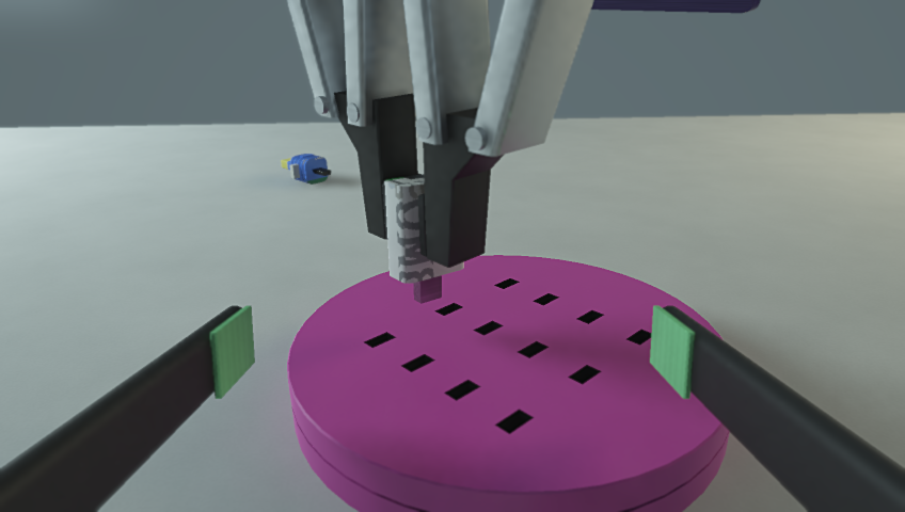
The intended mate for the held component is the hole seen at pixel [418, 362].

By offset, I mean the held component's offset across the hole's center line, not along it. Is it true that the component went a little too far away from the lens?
Yes

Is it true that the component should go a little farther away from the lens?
No

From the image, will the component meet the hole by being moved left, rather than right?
Yes

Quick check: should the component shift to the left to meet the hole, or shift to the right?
It should shift to the left.

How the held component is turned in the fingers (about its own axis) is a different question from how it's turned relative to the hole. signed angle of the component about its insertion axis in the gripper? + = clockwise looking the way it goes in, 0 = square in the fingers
+6.2°

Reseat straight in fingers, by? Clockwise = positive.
-6.2°

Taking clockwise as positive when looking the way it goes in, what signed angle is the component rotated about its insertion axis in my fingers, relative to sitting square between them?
6.2°
